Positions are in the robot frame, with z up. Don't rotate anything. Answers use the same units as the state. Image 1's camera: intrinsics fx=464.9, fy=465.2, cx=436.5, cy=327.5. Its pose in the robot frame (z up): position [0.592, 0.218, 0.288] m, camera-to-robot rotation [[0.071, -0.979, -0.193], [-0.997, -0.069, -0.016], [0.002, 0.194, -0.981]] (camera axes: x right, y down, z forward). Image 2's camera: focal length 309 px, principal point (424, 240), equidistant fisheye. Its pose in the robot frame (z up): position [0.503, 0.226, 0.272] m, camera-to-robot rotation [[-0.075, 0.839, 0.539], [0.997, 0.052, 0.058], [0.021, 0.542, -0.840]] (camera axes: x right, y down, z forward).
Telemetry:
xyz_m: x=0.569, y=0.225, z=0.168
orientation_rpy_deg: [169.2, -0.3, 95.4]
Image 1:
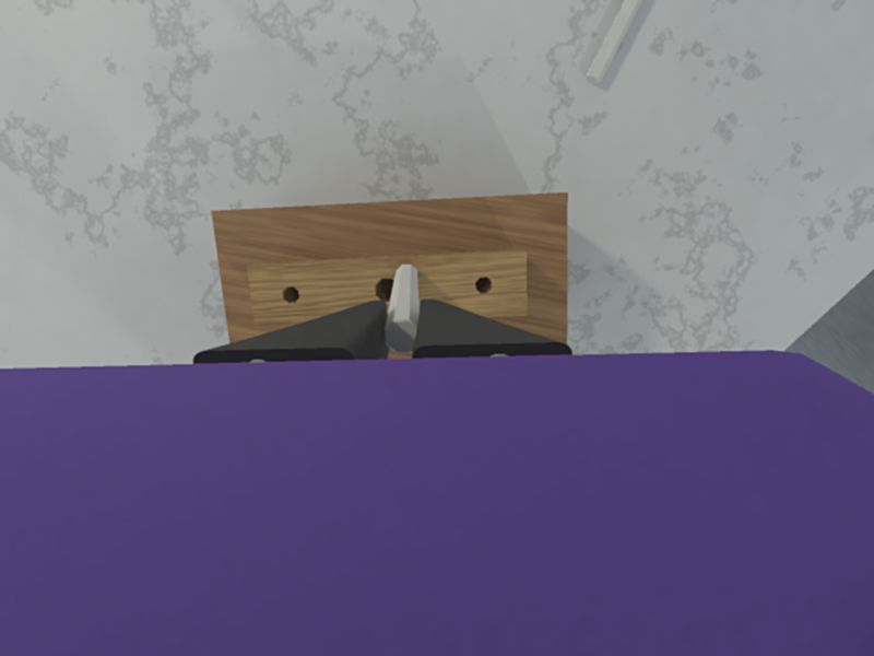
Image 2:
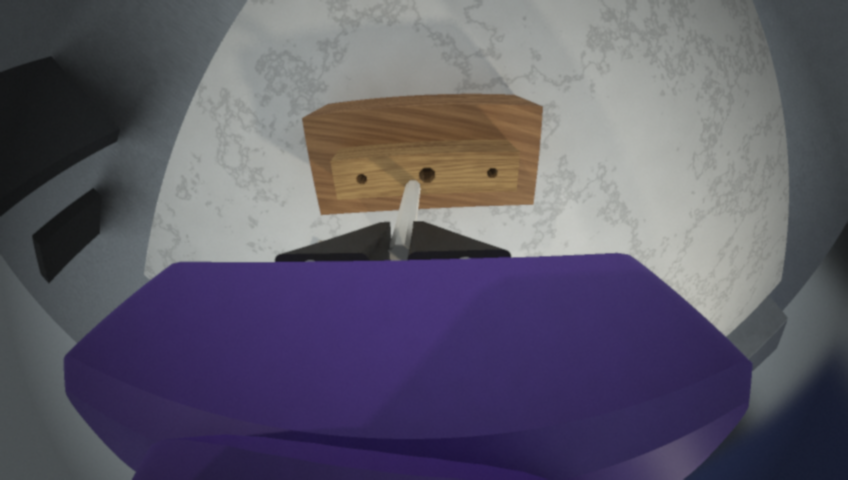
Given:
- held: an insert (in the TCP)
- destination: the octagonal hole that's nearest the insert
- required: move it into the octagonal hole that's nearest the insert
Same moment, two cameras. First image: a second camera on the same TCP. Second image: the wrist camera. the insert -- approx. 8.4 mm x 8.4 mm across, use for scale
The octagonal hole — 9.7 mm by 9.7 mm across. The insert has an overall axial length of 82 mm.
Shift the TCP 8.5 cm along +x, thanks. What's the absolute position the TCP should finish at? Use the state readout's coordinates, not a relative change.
x=0.654, y=0.225, z=0.168
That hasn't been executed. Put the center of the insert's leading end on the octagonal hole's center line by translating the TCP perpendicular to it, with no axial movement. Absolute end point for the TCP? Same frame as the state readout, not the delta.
x=0.562, y=0.233, z=0.168
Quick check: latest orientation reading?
[169.2, -0.3, 95.4]
